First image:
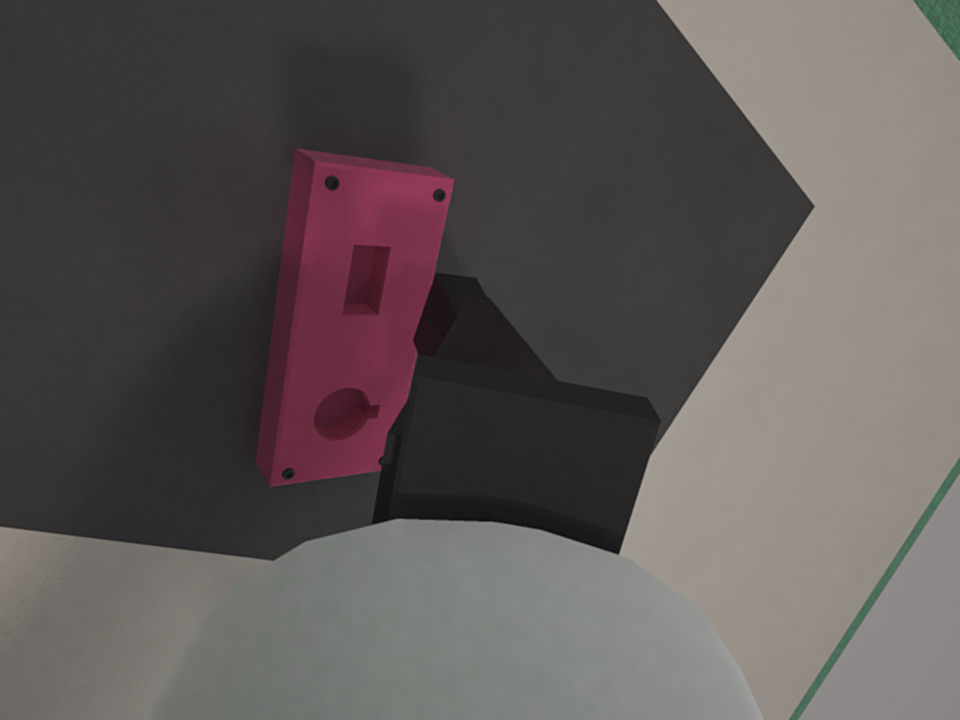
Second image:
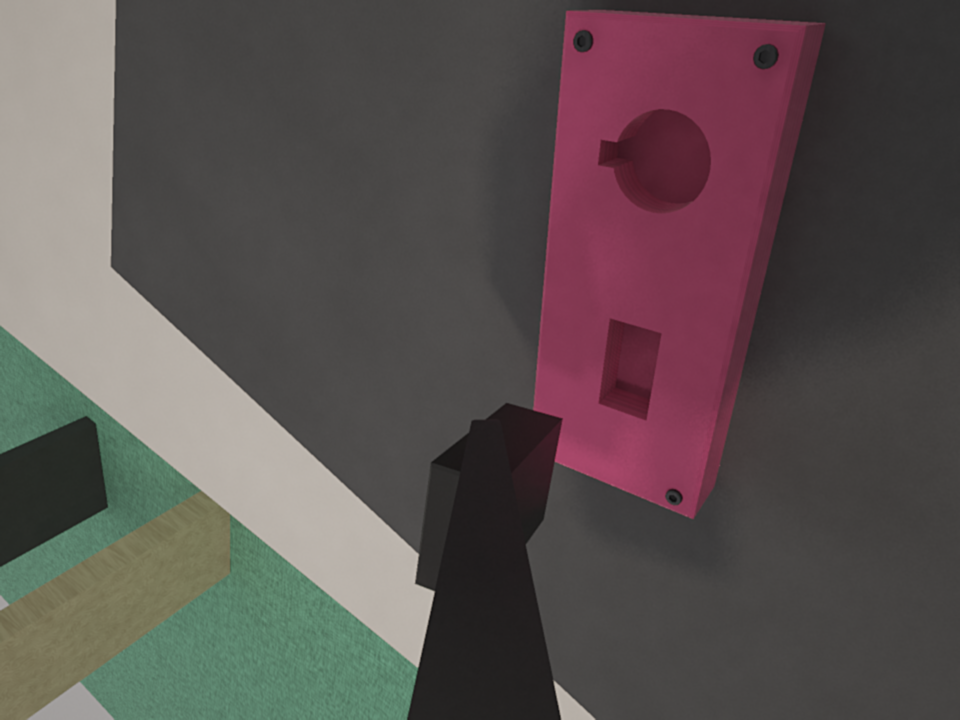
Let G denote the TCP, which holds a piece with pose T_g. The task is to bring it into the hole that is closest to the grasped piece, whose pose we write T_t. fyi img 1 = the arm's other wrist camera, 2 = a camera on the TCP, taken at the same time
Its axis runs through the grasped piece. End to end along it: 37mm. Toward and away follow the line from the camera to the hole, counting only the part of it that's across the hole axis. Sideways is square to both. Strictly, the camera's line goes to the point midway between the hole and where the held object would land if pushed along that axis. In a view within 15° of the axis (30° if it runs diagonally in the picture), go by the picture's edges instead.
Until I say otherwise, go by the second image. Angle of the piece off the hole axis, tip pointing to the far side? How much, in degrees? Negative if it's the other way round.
17

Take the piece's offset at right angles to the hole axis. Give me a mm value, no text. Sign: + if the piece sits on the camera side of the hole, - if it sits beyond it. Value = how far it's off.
-8.4

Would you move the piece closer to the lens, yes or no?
Yes

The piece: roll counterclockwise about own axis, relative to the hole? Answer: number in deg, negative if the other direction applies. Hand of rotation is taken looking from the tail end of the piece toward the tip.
0

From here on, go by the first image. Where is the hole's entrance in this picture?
[366, 281]

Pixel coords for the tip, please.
[443, 308]

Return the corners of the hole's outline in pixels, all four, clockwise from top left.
[354, 244], [391, 246], [378, 315], [342, 315]

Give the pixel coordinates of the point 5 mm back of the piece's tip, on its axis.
[448, 318]

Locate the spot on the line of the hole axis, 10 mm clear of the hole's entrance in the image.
[379, 292]

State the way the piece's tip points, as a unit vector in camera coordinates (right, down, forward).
[-0.31, -0.62, 0.72]

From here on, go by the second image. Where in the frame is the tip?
[526, 460]

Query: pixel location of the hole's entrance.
[628, 370]

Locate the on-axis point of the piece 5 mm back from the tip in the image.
[518, 469]

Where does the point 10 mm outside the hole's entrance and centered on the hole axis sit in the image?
[610, 386]

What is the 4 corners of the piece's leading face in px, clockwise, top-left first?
[509, 404], [560, 419], [542, 515], [493, 499]

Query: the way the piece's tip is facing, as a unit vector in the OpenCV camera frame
[0.38, -0.22, 0.90]

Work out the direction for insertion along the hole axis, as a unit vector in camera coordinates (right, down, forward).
[0.57, -0.37, 0.73]

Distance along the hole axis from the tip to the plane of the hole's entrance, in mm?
39.2 mm

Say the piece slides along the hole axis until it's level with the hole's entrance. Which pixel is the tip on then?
[606, 387]

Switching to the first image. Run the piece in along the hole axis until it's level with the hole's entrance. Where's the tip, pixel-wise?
[384, 262]
